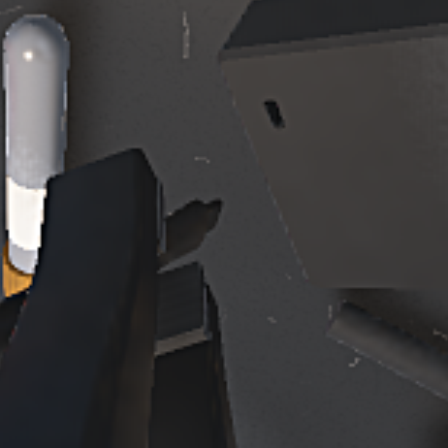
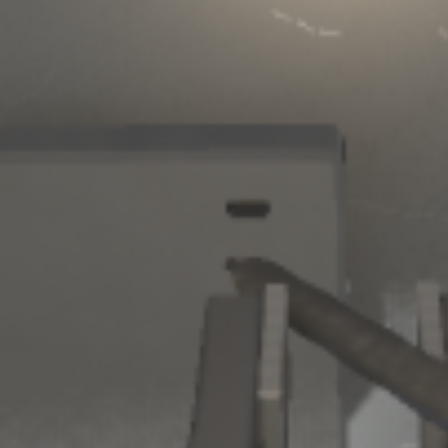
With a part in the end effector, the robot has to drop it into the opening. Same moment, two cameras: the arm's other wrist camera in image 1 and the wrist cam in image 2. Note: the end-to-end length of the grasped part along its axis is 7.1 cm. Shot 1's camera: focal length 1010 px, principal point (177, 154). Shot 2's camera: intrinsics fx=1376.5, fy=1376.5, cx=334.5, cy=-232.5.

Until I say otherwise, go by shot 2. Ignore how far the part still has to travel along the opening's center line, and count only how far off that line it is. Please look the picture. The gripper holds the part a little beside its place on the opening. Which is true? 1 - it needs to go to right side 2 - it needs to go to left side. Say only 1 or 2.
2
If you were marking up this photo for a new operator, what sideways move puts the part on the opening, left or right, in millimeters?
Left, 1.2 mm
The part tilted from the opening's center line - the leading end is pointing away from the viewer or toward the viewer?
away
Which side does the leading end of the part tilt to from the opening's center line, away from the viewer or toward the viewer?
away
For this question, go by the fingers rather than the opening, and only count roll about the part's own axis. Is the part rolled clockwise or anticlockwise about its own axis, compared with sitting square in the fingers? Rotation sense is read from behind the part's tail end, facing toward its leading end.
clockwise
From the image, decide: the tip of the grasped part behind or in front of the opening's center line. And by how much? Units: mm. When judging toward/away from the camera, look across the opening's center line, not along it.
in front, 0.7 mm
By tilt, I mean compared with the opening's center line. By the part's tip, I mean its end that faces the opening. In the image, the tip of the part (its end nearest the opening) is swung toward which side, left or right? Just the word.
left
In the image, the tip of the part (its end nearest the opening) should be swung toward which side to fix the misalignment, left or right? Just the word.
right
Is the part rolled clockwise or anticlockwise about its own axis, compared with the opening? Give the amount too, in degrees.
Unclear from this view: probably between 35.0° clockwise and 7.0° clockwise. A closer look or another angle would help.
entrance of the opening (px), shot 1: (274, 114)
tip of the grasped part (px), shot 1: (215, 213)
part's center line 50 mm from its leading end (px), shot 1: (8, 329)
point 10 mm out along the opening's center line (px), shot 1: (256, 149)
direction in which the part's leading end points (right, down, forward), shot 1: [0.54, -0.24, 0.81]
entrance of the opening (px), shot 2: (248, 209)
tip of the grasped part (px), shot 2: (243, 269)
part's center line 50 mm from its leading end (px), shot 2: (444, 395)
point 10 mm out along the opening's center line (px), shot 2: (243, 229)
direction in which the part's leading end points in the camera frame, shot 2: [-0.42, 0.10, 0.90]
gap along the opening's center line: 28.3 mm
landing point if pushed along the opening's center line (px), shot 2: (257, 206)
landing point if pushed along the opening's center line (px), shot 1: (270, 108)
